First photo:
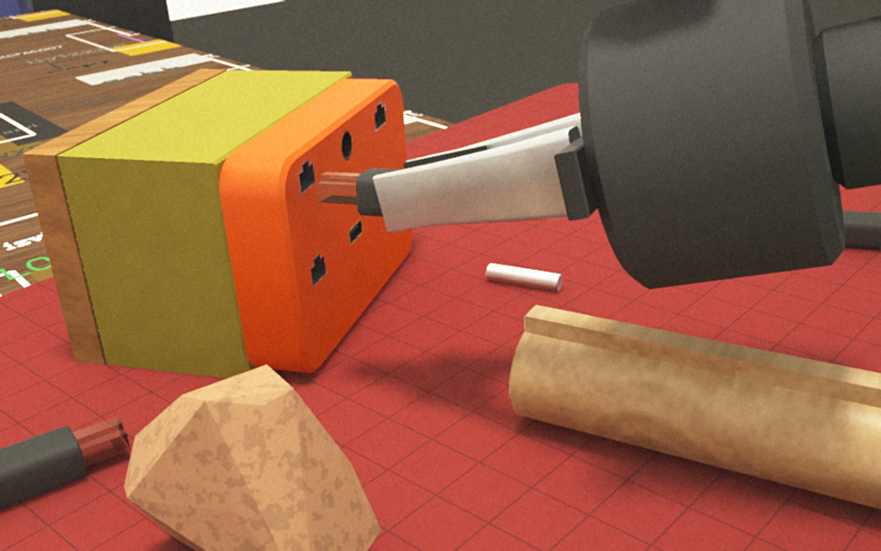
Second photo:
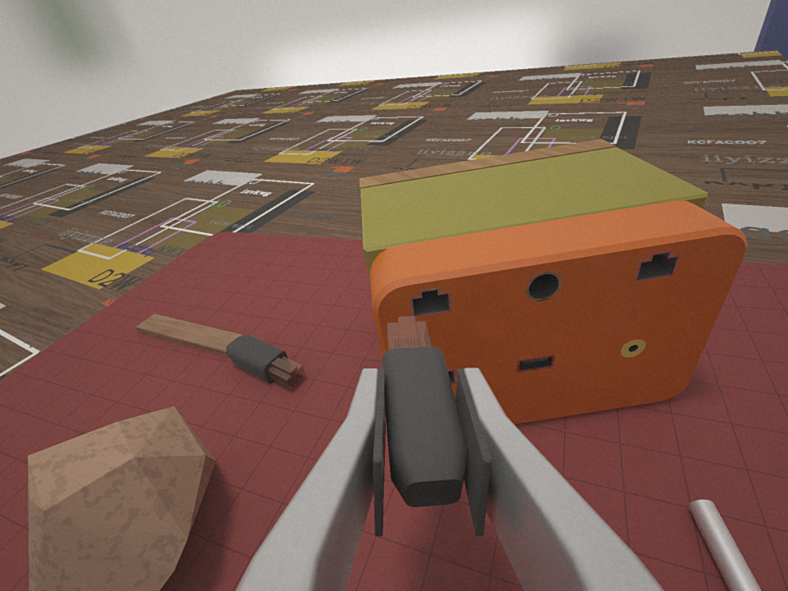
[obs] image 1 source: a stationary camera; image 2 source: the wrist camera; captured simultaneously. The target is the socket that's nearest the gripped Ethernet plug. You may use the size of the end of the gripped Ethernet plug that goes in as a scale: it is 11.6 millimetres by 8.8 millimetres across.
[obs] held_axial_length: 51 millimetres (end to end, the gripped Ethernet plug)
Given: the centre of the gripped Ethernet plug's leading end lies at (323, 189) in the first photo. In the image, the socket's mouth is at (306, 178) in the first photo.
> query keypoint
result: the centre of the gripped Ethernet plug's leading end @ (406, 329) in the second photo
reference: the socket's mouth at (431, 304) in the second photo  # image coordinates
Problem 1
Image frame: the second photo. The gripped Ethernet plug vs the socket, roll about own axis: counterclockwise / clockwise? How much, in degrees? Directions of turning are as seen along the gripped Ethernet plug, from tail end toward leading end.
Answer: clockwise, 8°
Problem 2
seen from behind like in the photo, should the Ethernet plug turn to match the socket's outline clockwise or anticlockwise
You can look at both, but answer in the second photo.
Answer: anticlockwise
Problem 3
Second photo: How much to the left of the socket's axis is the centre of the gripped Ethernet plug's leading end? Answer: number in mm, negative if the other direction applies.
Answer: +9.5
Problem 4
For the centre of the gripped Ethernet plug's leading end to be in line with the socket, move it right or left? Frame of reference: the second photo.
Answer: right
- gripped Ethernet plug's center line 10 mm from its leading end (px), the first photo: (351, 190)
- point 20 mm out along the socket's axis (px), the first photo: (360, 180)
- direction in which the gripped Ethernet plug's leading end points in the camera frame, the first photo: [-0.96, -0.07, 0.29]
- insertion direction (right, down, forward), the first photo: [-0.96, -0.07, 0.29]
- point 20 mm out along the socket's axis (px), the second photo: (442, 345)
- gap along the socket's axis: 10.5 mm
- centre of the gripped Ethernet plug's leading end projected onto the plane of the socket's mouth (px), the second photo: (402, 309)
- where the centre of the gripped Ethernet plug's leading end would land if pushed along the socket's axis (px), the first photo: (295, 187)
